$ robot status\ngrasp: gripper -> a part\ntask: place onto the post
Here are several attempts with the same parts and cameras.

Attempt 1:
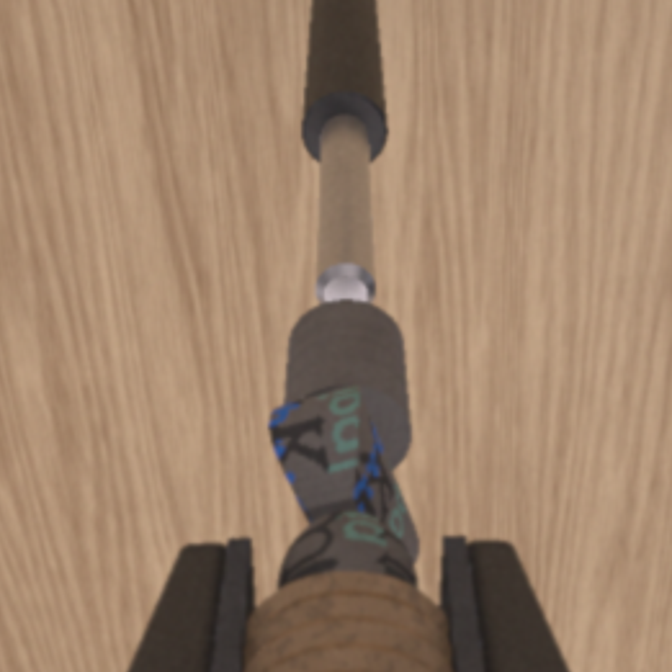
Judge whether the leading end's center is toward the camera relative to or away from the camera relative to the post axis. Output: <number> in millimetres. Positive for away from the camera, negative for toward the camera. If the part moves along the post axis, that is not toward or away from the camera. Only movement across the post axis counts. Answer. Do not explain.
0.0
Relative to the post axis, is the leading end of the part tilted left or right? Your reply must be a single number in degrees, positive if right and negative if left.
0
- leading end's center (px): [346, 346]
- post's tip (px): [345, 294]

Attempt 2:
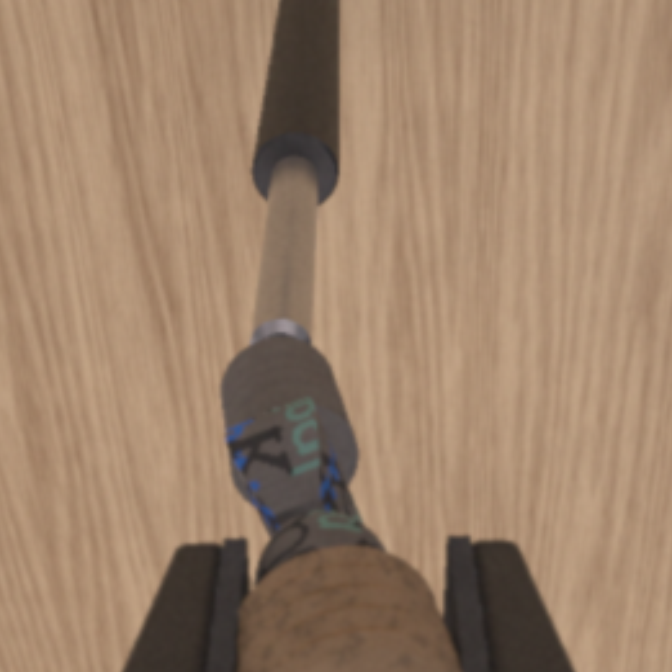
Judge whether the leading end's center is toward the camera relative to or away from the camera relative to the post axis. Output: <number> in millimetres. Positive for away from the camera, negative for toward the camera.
0.0
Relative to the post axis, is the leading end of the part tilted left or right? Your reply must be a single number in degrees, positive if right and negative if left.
-9
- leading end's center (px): [277, 387]
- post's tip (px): [280, 350]

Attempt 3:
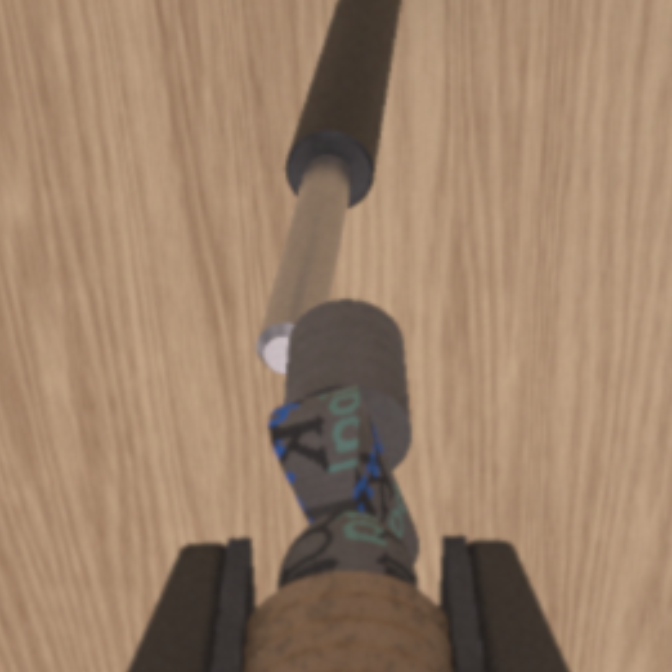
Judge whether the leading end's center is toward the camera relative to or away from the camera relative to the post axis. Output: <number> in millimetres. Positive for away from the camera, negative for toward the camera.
-4.2
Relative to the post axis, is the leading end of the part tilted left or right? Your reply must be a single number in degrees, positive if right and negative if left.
-5
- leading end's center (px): [346, 346]
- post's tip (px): [286, 355]

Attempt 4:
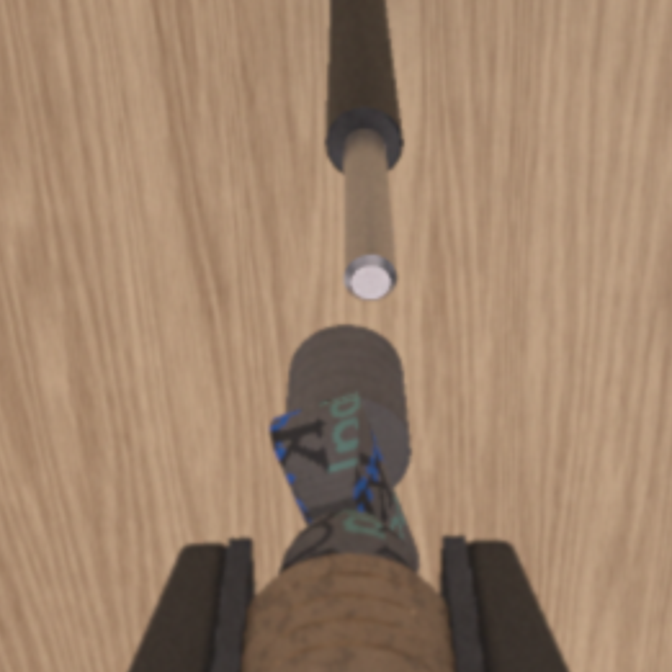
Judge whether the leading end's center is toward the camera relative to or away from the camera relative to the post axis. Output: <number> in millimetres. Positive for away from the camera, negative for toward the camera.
-3.7
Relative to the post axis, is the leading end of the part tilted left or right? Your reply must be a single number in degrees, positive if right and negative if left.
0
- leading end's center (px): [346, 374]
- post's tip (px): [370, 282]

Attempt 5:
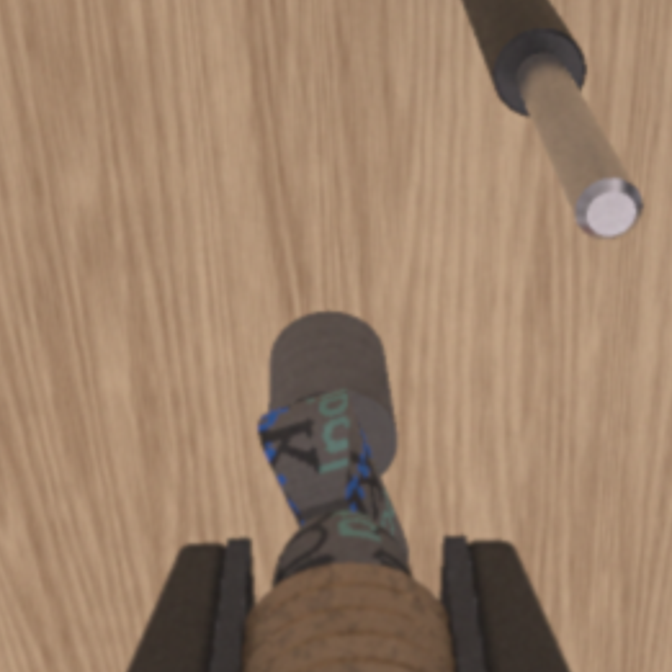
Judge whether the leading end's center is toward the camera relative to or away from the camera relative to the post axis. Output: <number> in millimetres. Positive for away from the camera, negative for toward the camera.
+9.3
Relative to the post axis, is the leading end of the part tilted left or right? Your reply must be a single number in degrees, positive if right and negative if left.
-3
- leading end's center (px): [327, 359]
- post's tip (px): [611, 213]

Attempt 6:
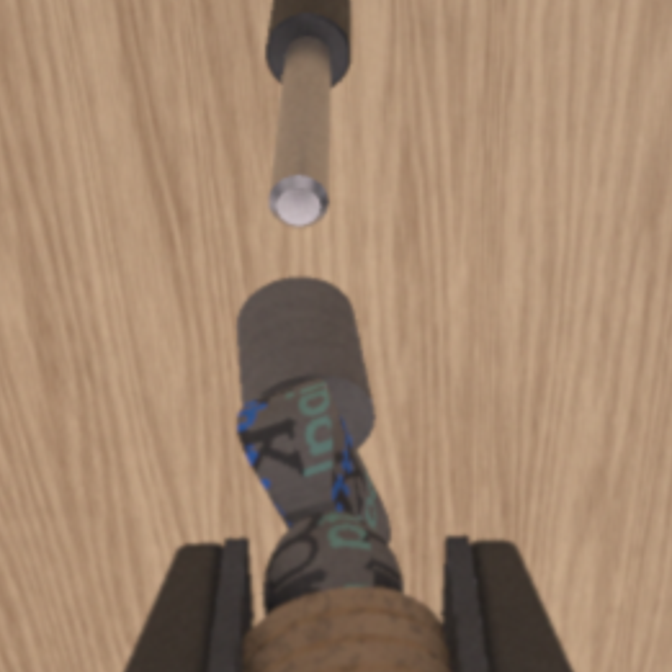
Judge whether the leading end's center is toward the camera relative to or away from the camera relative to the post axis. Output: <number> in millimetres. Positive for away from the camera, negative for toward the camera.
+3.8
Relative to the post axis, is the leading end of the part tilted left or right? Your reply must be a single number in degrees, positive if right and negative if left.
-7
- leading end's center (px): [295, 321]
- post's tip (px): [298, 206]

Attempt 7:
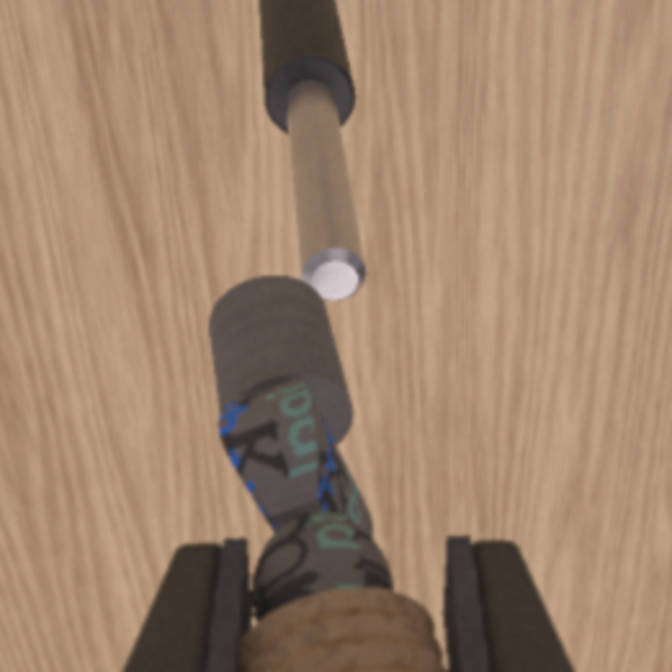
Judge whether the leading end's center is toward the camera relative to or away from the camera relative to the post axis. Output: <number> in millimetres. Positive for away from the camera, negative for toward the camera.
+0.6
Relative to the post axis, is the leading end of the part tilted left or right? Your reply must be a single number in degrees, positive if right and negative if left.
-6
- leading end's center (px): [267, 320]
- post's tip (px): [334, 280]
